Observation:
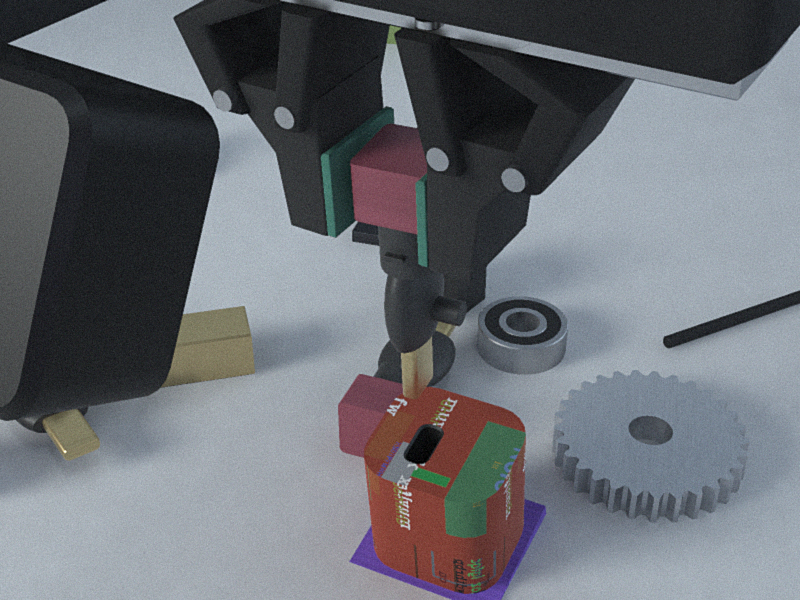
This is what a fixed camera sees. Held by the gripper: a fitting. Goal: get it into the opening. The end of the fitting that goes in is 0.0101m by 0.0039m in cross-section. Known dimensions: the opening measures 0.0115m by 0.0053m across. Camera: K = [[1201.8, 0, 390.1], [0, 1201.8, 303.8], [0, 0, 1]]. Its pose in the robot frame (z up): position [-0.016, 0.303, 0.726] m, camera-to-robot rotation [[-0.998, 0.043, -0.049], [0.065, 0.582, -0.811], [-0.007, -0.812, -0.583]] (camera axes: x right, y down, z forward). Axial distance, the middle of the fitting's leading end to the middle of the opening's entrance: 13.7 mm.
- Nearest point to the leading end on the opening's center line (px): [421, 402]

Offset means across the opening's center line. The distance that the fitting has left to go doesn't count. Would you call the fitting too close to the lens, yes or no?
No

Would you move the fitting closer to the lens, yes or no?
Yes
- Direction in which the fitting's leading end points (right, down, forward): [0.05, 0.80, 0.59]

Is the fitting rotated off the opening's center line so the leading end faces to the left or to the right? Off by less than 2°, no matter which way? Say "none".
none

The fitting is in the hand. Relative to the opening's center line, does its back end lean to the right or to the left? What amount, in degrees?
Right, 1°

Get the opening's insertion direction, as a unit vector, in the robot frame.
[-0.06, -0.10, -0.99]

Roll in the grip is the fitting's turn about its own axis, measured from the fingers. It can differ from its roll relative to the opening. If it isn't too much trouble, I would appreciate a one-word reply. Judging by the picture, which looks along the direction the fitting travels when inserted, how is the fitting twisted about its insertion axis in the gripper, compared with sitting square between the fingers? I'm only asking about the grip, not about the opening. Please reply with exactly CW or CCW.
CCW

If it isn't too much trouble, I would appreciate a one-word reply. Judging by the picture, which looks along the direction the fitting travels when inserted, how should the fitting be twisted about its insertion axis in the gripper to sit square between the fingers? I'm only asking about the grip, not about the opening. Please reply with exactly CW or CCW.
CW

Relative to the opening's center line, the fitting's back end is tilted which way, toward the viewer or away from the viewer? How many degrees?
Away, 5°

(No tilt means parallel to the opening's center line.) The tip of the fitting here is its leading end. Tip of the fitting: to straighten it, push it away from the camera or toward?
Away

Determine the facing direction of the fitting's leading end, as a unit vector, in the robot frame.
[-0.04, -0.01, -1.00]
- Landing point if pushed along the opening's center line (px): [420, 426]

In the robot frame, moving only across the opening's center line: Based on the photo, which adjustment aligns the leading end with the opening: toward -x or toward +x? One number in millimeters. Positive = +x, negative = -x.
-0.3
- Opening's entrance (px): [423, 443]
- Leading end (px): [418, 385]

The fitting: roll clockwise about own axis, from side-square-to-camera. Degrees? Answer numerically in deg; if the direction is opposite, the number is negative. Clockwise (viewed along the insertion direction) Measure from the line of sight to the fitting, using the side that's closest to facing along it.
+26
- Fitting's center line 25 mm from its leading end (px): [414, 296]
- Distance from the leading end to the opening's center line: 5.5 mm
